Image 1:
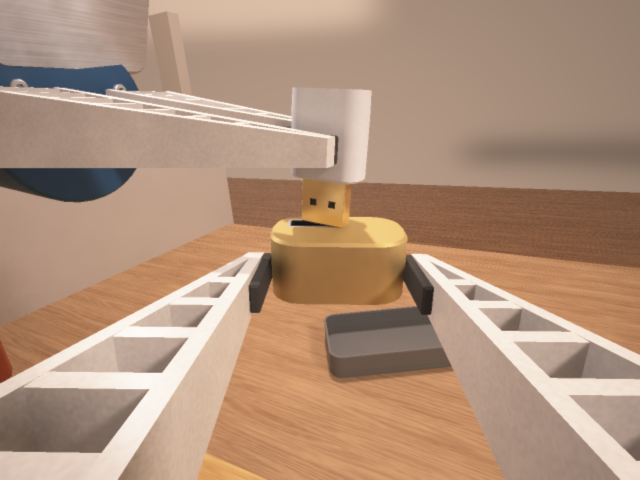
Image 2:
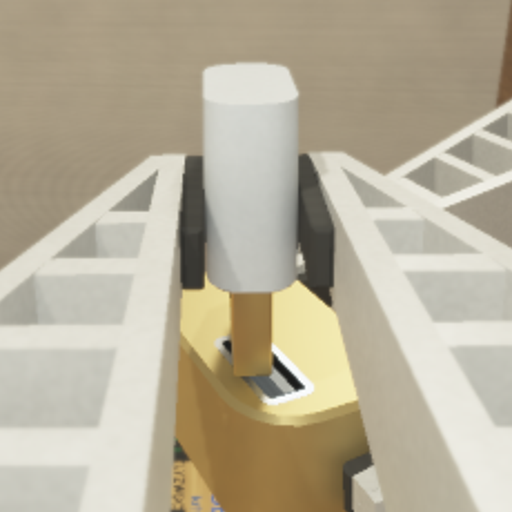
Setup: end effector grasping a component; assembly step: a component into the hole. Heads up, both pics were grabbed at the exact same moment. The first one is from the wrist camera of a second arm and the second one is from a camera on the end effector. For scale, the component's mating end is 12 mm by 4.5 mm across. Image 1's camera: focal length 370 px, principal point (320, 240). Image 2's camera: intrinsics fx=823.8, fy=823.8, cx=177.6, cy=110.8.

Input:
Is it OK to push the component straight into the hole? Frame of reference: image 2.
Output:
Not yet. Twist the component 25° counterclockwise, as seen from its tail end. Move the component 1 mm right and 3 mm towards the camera. Then slide it straight in.
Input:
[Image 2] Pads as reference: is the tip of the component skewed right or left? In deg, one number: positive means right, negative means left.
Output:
0
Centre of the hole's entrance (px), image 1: (313, 223)
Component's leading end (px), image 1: (325, 222)
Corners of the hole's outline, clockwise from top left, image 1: (291, 220), (336, 220), (337, 226), (289, 226)
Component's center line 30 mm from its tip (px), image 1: (330, 102)
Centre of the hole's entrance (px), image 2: (261, 364)
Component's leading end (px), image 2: (249, 348)
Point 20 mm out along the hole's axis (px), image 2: (264, 207)
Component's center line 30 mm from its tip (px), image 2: (248, 108)
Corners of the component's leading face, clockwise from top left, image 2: (230, 322), (265, 322), (272, 377), (232, 377)
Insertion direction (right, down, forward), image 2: [0.02, 0.95, 0.30]
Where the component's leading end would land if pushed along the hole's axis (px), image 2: (249, 351)
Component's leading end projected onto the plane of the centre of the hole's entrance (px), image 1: (325, 223)
